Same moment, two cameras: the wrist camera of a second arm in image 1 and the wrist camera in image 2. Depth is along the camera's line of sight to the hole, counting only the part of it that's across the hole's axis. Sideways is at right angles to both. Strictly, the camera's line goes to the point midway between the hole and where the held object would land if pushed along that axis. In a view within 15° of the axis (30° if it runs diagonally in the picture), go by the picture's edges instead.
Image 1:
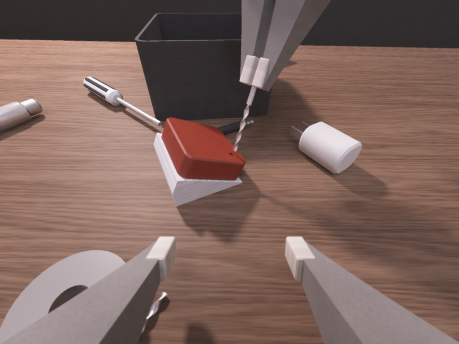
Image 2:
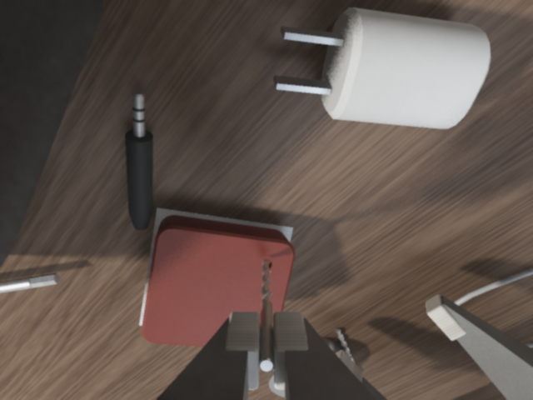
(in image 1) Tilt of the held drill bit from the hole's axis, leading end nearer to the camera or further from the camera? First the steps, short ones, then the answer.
If it were straight, the held drill bit would be seen about 67° from end-on
It's seen about 74° from end-on
Its tail end leans 74 - 67 = 7° further from the camera, so its leading end points nearer to the camera
Final answer: nearer

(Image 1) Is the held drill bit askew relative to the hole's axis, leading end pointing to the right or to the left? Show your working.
Leading end at [234, 150]
30 mm back along its center line: [248, 106]
If it were straight, that would be at [254, 110]
The difference has a component of 7.7 px to the left
At about 1.6 px/mm, that's 7.7 / 1.6 = 4.8 mm
Its tail end leans asin(4.8 / 30) = 9° that way, so its leading end points to the right
Final answer: right

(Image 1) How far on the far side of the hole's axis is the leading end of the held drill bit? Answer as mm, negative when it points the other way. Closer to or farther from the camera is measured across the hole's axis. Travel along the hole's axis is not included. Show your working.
Image 1: leading end at [234, 150], hole at [231, 154]
Image 2: leading end at [266, 261], hole at [267, 264]
Let g be the gap along the axis, d the offset away from image 1's camera, and s the offset to the right in image 1
s ≈ 0.7 mm
In image 1 it looks 3.1 mm out along the axis: 0.91 g + 0.41 d = 3.1
In image 2 it looks -1.4 mm out along the axis: 0.43 g - 0.89 d - 0.18 s = -1.4
Solving: g = 2.3 mm, d = 2.5 mm
Final answer: 2.5
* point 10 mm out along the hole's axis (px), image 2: [273, 275]
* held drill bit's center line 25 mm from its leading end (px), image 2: [266, 294]
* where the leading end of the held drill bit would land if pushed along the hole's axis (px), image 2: [265, 258]
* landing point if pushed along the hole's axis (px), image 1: [232, 153]
